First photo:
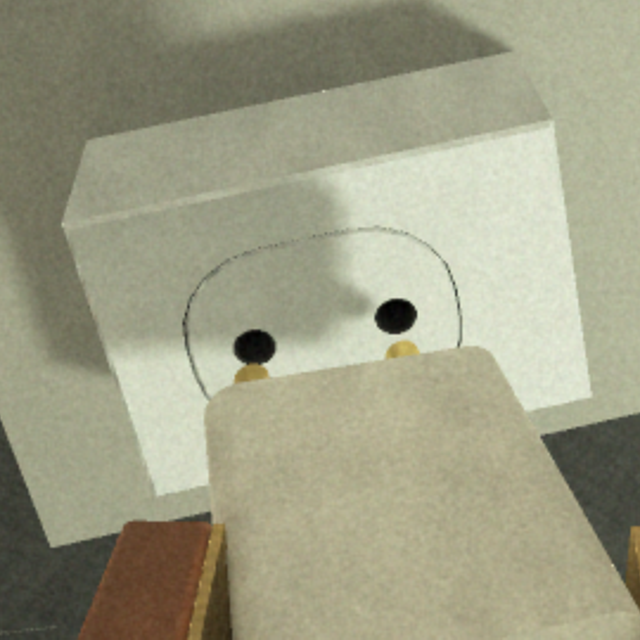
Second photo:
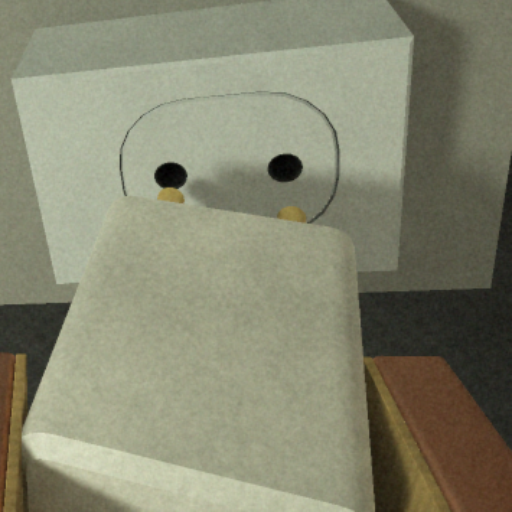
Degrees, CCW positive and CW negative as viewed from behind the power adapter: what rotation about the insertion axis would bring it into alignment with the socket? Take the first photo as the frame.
10°

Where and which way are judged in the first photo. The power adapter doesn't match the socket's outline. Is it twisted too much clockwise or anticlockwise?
clockwise

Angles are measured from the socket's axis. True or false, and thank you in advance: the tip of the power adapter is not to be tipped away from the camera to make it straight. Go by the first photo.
True

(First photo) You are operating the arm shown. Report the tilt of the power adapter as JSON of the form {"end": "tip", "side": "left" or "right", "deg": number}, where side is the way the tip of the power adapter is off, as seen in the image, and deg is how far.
{"end": "tip", "side": "left", "deg": 8}

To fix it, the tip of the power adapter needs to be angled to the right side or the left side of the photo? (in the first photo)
It needs to be angled to the right side.

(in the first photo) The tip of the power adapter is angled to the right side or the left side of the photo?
It is angled to the left side.

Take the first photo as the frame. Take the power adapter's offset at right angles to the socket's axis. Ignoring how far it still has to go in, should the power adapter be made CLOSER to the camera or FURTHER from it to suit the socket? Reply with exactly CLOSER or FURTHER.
FURTHER

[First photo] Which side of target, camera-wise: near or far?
Near.
